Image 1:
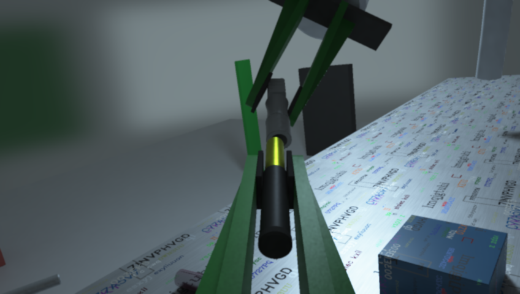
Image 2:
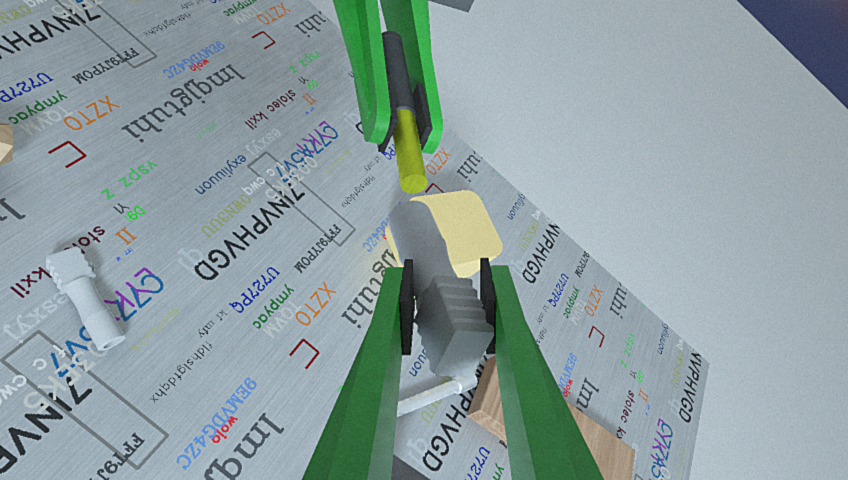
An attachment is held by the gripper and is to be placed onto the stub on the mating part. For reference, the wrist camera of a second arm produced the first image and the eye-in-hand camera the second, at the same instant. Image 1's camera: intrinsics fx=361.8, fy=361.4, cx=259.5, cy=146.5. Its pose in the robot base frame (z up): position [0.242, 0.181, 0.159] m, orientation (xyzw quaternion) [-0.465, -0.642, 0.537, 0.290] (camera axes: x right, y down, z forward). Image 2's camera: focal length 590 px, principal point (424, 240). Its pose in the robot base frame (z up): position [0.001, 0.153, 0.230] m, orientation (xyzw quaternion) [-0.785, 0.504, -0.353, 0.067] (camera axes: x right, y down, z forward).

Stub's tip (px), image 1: (274, 145)
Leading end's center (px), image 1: (278, 140)
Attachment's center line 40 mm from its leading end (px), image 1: (276, 94)
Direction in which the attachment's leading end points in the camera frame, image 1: [-0.01, 0.62, -0.78]
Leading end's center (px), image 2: (409, 218)
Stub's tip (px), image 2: (414, 184)
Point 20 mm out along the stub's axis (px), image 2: (424, 244)
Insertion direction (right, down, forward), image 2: [-0.14, -0.79, 0.60]
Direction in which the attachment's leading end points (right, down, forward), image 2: [-0.25, -0.61, 0.75]
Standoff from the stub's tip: 1.02 cm
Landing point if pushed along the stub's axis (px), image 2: (404, 188)
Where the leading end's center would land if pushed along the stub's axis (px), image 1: (279, 150)

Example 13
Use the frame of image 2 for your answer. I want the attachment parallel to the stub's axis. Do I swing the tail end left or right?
Left

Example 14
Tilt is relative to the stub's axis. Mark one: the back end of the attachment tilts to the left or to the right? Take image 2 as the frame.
right

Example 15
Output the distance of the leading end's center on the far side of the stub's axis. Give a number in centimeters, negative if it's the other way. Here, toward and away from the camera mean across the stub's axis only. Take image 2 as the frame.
+0.12

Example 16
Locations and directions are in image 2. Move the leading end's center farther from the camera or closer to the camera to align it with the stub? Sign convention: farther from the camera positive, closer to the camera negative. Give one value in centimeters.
-0.12

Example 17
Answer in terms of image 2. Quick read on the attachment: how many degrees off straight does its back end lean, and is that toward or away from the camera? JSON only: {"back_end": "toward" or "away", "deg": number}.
{"back_end": "toward", "deg": 12}
